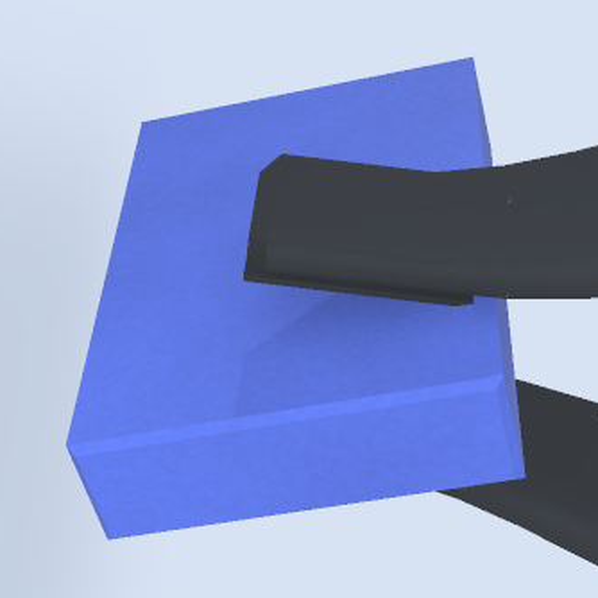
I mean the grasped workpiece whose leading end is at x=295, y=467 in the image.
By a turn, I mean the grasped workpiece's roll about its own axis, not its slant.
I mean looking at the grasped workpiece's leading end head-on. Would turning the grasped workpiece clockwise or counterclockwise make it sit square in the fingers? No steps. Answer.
clockwise
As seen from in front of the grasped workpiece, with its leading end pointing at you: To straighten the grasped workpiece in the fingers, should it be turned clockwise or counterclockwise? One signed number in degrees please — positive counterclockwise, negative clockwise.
-19.0
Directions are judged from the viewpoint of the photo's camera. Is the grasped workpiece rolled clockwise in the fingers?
no
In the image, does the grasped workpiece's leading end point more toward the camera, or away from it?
toward
